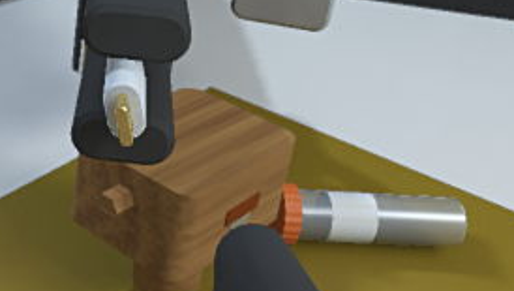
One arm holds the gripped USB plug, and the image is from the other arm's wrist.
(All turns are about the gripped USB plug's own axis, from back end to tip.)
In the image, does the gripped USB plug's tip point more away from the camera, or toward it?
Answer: Toward
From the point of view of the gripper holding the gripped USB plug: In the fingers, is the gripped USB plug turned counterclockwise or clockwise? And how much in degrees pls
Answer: 17° clockwise
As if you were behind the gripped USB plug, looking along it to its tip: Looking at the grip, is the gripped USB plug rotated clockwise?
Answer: Yes
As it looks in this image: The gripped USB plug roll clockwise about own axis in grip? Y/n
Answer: No
